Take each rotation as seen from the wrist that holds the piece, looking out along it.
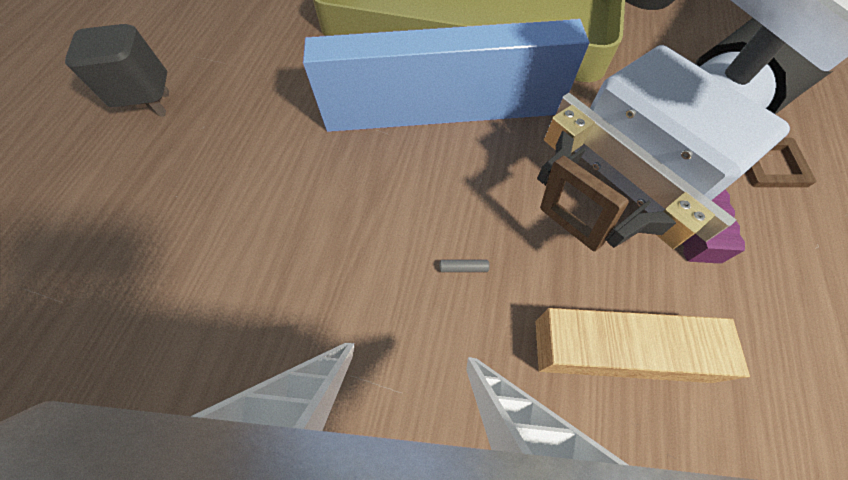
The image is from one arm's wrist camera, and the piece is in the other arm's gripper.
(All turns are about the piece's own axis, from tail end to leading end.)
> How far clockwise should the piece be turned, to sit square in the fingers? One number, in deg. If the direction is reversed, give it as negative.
-8
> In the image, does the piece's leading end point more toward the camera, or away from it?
Toward
